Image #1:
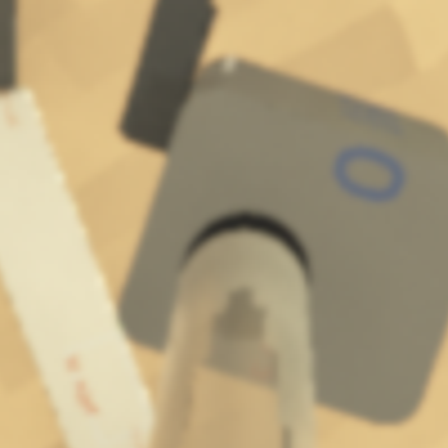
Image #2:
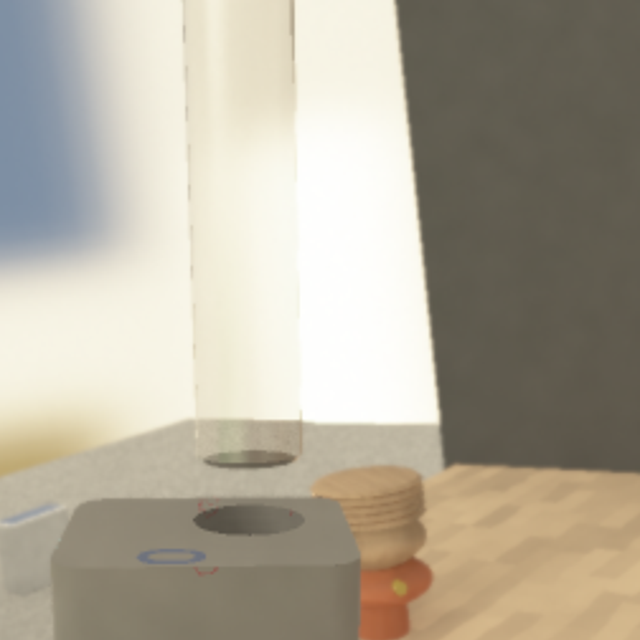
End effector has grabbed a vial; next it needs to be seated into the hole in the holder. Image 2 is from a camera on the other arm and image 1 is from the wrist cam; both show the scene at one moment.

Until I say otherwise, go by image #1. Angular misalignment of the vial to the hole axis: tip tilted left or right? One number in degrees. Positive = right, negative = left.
-1

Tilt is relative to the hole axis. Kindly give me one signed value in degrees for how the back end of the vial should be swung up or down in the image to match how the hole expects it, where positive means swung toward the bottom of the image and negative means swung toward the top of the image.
-2°

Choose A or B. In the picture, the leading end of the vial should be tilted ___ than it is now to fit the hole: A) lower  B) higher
A
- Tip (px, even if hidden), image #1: (242, 292)
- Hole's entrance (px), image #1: (245, 275)
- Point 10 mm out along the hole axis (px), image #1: (244, 293)
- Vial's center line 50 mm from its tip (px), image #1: (234, 423)
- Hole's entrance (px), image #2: (249, 519)
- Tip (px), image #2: (249, 459)
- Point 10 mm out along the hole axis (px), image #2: (248, 455)
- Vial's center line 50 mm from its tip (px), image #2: (240, 119)
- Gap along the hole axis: 9.3 mm
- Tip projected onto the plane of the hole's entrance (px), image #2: (249, 519)
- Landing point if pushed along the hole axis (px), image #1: (244, 276)

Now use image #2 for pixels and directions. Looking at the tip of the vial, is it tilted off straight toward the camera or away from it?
Toward
